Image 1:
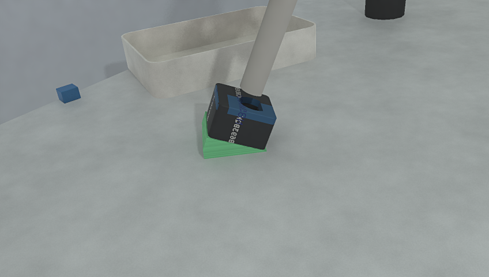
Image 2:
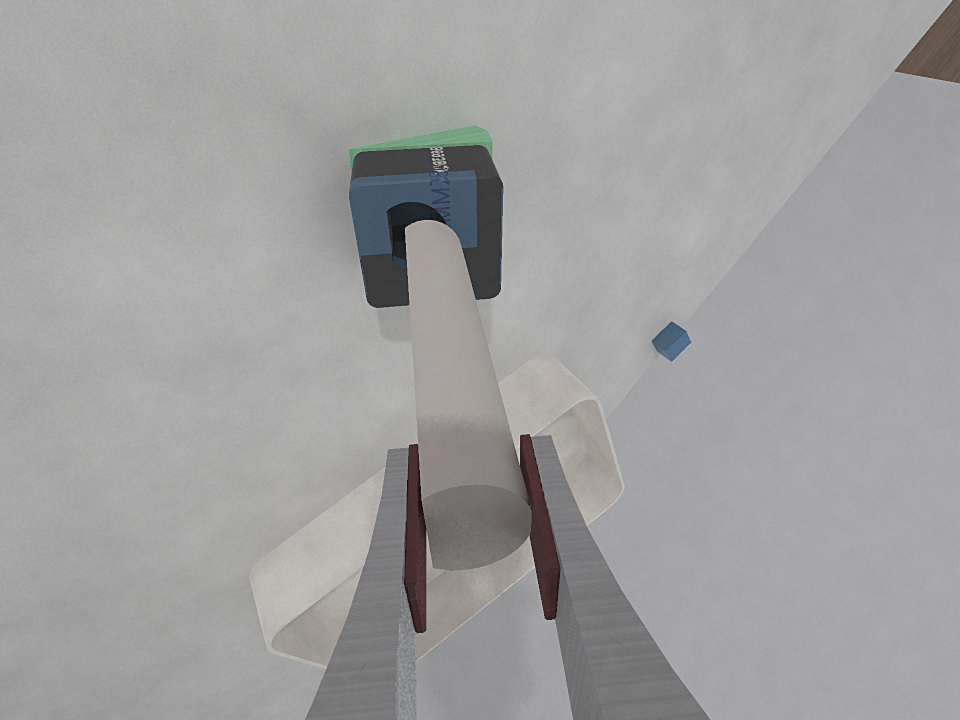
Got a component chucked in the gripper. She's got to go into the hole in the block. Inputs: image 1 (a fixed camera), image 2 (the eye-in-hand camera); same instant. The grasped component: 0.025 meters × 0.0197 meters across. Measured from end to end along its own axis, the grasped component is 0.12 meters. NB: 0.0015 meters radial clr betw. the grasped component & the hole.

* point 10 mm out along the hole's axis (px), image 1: (256, 94)
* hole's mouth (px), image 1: (252, 103)

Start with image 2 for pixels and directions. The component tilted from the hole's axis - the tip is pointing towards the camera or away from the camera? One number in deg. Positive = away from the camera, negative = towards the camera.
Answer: 4
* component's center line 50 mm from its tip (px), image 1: (270, 39)
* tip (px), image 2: (427, 252)

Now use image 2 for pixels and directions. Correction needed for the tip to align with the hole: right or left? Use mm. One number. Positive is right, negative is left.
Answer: -5

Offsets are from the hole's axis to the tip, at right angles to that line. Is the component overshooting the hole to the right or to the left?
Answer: right
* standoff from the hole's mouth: 14 mm
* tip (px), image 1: (252, 89)
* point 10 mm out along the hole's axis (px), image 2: (413, 248)
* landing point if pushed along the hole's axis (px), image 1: (247, 102)
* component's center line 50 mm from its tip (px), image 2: (437, 325)
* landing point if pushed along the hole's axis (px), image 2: (425, 235)
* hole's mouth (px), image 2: (412, 236)

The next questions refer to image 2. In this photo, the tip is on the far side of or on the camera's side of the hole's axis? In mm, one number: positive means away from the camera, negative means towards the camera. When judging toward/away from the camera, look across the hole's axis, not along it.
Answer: 0
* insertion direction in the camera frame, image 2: [-0.13, -0.63, 0.76]
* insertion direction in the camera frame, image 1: [-0.30, 0.85, 0.44]
